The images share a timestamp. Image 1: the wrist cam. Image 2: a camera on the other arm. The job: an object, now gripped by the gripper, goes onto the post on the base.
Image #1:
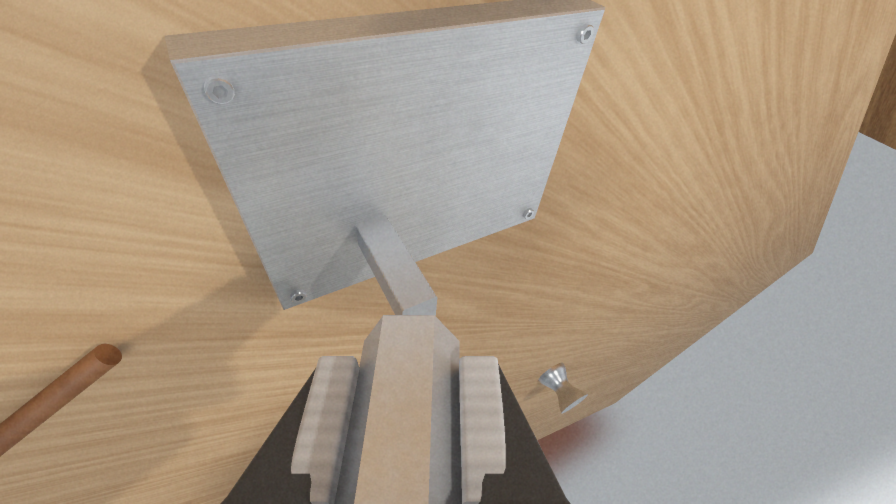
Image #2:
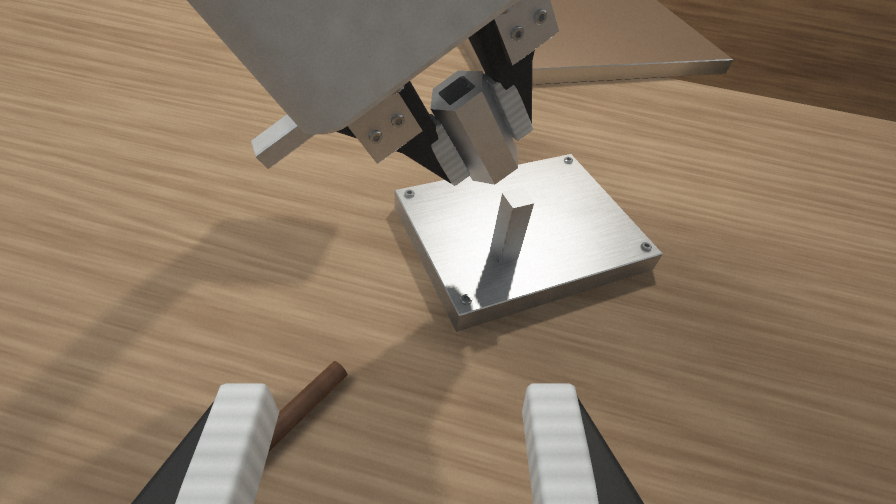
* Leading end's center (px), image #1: x=411, y=339
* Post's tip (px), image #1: x=419, y=313
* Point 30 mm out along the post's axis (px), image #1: x=483, y=424
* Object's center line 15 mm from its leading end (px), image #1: x=406, y=408
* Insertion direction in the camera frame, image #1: [-0.48, -0.68, 0.55]
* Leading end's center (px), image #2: x=495, y=165
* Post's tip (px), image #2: x=518, y=197
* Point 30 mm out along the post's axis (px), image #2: x=535, y=129
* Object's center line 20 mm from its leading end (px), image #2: x=474, y=125
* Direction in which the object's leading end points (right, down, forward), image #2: [0.42, 0.54, 0.73]
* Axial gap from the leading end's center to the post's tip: 1.0 cm
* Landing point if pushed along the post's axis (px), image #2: x=491, y=185
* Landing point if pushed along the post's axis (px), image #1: x=392, y=304
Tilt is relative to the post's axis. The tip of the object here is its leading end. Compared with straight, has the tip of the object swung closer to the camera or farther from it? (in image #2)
farther
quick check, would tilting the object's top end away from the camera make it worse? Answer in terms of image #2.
no
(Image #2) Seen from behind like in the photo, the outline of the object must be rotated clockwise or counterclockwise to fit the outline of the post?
clockwise
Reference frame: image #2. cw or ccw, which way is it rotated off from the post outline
ccw
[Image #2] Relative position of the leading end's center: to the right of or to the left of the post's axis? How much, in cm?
1.1 cm left
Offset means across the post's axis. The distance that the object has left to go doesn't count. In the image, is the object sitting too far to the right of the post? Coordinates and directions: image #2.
No
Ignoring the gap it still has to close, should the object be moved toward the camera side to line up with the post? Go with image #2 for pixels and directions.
Yes
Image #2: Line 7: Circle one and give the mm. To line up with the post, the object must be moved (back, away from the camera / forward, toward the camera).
Forward, toward the camera, 3 mm
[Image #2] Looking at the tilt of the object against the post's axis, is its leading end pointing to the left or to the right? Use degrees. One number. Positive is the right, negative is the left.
27
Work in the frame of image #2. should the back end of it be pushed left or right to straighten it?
right
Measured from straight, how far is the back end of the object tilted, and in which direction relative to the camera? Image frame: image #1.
15°, toward the camera
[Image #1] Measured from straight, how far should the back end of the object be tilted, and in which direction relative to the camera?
15°, away from the camera
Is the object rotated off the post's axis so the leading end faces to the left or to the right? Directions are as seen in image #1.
Right
